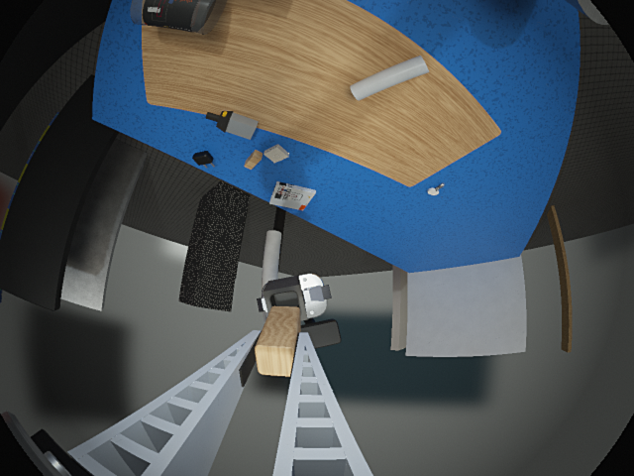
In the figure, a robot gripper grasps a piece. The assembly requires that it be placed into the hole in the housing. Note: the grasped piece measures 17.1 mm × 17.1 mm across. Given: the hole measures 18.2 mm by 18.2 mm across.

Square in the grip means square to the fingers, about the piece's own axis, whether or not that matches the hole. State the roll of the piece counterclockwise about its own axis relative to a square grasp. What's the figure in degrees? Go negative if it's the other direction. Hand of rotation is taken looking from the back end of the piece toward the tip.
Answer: 0

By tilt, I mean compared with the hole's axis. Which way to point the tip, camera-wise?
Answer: Away from the camera.

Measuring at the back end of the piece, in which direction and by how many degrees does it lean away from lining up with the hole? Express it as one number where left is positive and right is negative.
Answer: +4°

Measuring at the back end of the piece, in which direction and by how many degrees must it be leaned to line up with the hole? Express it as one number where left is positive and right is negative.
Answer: -4°

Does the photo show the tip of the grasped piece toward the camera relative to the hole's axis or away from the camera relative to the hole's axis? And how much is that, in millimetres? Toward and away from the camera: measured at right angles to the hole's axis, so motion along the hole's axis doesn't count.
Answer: 1 mm away

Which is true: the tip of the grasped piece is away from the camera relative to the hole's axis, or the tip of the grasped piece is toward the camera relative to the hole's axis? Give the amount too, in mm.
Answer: 1 mm away

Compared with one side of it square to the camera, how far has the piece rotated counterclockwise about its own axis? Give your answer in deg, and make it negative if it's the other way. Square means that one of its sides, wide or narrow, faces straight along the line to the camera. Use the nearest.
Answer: 14

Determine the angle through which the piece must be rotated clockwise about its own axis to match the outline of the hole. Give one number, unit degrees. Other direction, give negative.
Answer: -11

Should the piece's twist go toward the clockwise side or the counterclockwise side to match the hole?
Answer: counterclockwise

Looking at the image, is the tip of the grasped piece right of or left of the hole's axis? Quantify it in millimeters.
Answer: 1 mm right
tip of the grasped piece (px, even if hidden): (285, 319)
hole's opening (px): (285, 306)
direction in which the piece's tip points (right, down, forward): [-0.01, -0.15, 0.99]
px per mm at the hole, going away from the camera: 1.4
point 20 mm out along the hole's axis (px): (284, 316)
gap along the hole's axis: 20 mm
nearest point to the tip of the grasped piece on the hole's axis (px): (284, 316)
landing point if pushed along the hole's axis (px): (286, 308)
